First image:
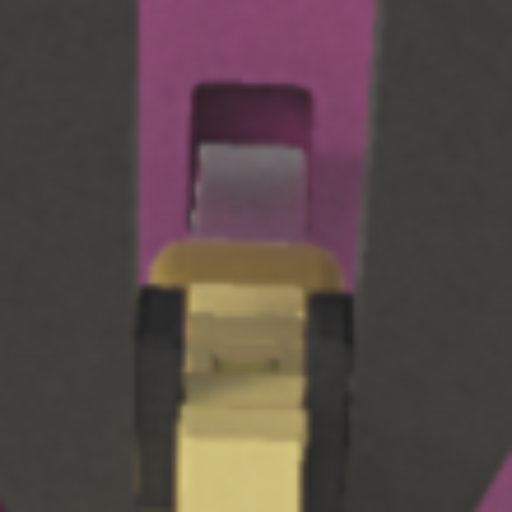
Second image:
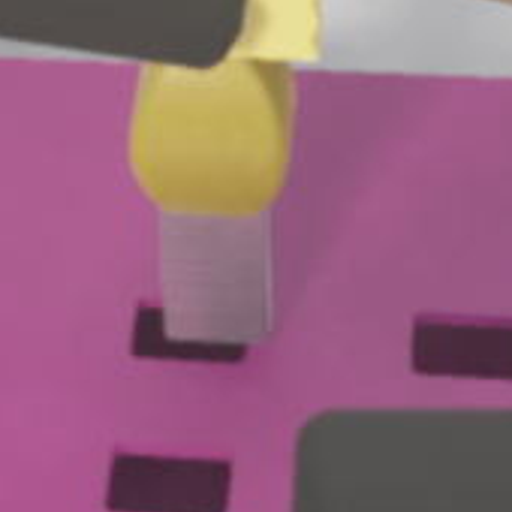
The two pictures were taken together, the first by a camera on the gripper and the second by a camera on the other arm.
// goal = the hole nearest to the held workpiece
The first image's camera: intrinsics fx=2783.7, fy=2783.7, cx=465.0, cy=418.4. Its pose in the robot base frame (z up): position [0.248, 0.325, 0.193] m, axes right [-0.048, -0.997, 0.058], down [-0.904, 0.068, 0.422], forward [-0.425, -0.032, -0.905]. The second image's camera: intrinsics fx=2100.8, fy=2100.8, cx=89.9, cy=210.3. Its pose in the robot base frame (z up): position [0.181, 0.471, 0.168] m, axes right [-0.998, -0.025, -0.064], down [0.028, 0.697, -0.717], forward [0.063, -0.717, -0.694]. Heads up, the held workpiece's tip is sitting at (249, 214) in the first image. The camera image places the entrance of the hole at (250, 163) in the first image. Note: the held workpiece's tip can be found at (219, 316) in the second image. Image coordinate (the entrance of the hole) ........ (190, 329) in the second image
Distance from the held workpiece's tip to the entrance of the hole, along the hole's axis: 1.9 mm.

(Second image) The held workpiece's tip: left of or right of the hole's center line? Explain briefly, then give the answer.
Tip at (219, 316), hole at (190, 329)
Gap along the axis ≈ 1.9 mm
Pushed straight in, it lands at (219, 330)
Its miss has a component of 29.2 px right
Scale that way ≈ 10.31 px/mm
Offset = 29.2 / 10.31 = 2.8 mm
Answer: Right
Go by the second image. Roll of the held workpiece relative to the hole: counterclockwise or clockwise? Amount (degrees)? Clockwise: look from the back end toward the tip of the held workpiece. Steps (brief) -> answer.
Across its tip, its midline runs from (170, 314) to (267, 319)
Matched to the hole, that would run from (170, 314) to (267, 319)
So it's rolled about 0°
Answer: 0°
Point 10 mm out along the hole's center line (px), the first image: (248, 217)
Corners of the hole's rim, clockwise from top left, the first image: (190, 80), (315, 85), (308, 244), (186, 239)
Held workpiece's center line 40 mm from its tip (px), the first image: (240, 479)
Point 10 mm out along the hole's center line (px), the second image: (186, 257)
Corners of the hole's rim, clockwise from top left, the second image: (137, 295), (251, 301), (244, 364), (127, 357)
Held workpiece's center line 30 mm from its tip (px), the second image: (211, 80)
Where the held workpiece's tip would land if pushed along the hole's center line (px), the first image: (250, 203)
